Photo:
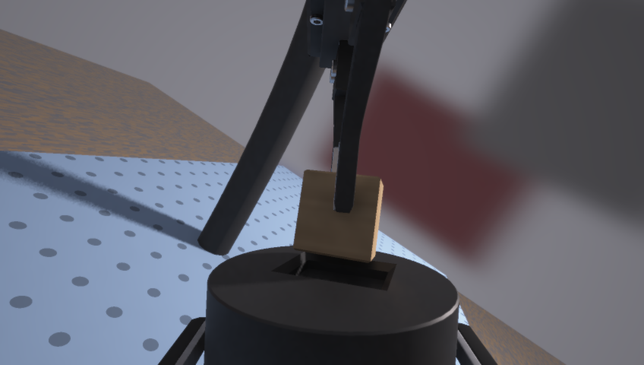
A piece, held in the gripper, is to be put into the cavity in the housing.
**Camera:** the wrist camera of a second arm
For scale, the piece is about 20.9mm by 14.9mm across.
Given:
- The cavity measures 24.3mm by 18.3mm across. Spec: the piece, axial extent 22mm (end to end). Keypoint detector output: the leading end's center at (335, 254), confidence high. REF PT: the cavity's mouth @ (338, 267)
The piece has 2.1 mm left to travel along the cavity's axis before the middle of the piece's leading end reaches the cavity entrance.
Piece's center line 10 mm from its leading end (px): (340, 218)
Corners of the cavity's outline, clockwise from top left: (281, 270), (308, 253), (388, 264), (379, 286)
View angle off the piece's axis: 83 deg
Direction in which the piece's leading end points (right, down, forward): [-0.14, 0.98, -0.11]
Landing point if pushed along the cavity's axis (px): (335, 261)
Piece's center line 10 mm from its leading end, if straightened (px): (337, 218)

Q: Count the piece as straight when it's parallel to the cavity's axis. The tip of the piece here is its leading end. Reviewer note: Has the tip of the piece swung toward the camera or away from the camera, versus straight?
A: The tip has swung 8° toward the camera.

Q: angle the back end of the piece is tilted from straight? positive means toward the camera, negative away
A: -8°

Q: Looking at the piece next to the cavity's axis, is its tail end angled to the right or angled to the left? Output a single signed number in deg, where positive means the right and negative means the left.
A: 5

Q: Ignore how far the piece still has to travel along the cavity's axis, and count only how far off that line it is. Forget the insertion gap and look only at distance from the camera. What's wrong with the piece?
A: Too far from the camera.

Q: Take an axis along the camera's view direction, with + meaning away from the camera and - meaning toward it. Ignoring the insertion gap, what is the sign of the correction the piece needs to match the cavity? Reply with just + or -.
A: -

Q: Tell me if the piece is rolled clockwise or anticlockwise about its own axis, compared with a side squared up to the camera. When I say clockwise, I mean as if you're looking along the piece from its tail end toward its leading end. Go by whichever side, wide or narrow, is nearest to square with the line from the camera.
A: Clockwise

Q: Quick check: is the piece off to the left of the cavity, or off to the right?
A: It's off to the left.

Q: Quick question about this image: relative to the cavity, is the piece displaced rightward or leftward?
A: It's displaced leftward.

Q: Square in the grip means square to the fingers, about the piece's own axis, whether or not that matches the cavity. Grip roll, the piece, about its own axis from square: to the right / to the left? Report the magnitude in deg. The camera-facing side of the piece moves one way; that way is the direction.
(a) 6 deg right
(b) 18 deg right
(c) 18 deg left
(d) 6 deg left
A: c
